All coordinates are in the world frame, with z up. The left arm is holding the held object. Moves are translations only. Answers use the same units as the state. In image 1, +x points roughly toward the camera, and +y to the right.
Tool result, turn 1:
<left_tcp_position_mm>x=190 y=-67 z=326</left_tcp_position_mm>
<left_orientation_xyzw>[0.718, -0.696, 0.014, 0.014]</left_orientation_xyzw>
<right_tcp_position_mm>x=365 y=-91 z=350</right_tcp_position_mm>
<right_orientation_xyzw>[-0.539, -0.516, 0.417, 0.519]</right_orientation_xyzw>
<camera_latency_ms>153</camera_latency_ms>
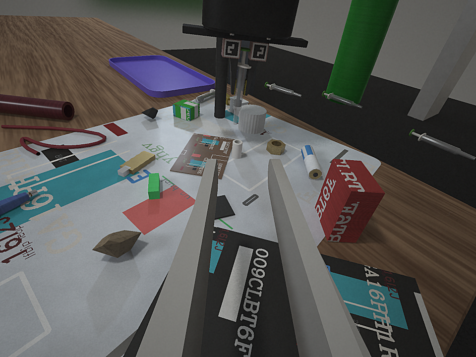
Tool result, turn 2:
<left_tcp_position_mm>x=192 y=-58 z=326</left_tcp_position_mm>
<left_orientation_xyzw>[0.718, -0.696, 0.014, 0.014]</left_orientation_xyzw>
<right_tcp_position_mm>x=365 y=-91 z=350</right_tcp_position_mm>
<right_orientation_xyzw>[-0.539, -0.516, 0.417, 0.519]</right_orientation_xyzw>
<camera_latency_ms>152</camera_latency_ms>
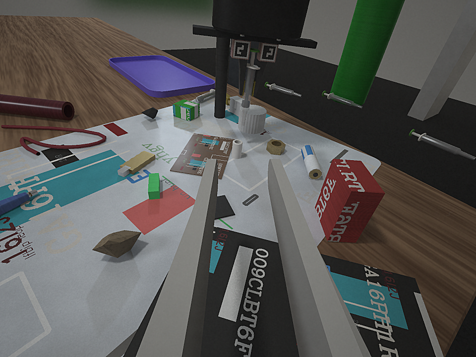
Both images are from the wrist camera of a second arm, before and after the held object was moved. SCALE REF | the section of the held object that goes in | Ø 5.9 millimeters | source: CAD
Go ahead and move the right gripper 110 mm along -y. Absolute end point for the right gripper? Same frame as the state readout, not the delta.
x=365 y=-201 z=350
